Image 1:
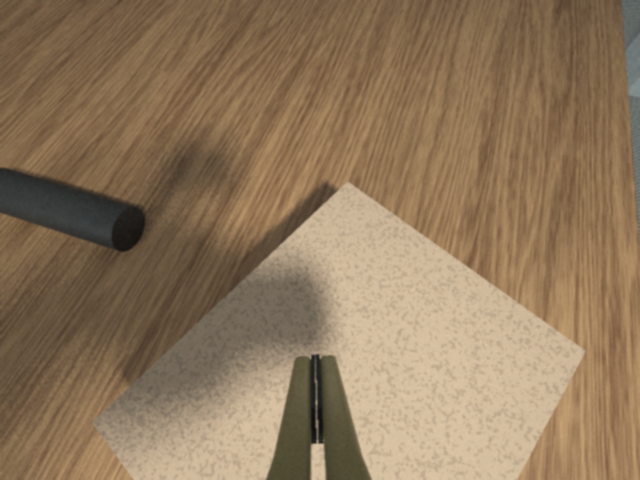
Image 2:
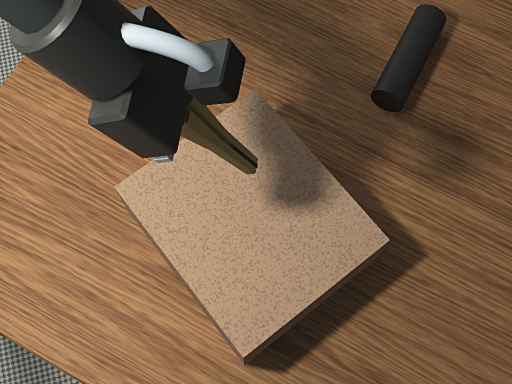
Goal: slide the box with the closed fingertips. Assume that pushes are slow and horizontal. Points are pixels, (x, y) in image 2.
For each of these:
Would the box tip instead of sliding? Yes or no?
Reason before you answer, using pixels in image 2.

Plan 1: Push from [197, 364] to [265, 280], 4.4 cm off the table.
Center of mass: [250, 224]
The push is 4.4 cm up, and the edge of the base is 10.3 cm past the center of mass.
Tipping takes table friction over about 2.3, and most tables have less.
Answer: No
